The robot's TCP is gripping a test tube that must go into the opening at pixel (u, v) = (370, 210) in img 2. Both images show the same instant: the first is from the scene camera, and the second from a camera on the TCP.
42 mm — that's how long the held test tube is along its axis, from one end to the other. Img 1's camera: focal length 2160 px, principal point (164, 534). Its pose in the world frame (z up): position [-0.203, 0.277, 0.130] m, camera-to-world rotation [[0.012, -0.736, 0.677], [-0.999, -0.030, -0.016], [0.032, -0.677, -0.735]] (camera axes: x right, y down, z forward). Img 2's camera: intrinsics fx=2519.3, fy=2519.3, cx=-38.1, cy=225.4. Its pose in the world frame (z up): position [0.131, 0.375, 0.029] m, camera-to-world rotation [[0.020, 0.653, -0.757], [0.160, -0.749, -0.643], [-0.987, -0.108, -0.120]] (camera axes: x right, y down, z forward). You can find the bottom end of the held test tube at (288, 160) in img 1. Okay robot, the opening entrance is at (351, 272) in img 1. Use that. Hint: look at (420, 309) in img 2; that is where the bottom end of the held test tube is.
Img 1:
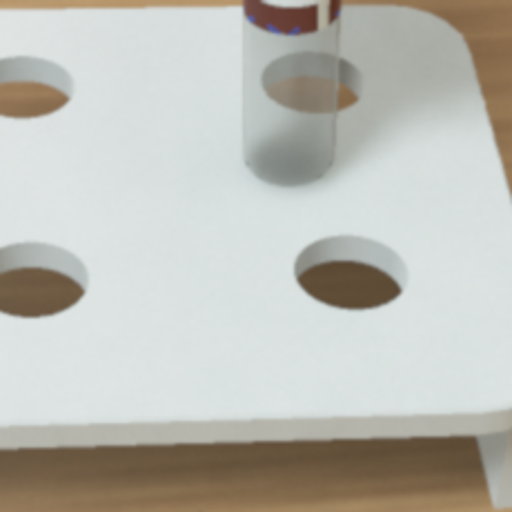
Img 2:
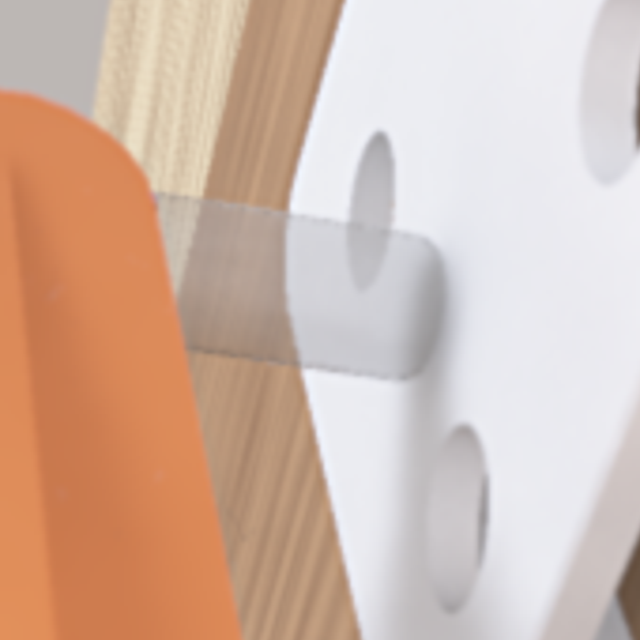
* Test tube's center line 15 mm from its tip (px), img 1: (290, 52)
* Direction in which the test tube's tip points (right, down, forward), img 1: [0.03, 0.68, 0.74]
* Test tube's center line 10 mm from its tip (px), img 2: (287, 288)
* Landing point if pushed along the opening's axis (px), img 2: (431, 311)
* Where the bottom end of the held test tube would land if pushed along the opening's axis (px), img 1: (288, 166)
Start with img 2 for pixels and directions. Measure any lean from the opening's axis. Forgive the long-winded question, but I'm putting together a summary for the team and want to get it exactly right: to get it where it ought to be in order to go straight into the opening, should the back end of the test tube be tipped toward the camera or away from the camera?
Away
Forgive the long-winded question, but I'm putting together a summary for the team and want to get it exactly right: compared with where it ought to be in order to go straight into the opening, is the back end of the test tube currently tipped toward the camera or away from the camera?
Toward
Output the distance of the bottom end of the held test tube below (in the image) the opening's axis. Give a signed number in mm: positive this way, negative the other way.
+7.0
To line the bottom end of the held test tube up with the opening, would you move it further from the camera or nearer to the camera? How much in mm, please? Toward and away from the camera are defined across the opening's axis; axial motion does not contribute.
18.4 mm further
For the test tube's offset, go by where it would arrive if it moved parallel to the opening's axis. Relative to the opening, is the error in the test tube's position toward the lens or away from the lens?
Toward the lens
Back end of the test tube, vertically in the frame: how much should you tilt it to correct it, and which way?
2.7°, down
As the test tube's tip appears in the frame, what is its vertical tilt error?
Tip tilted down
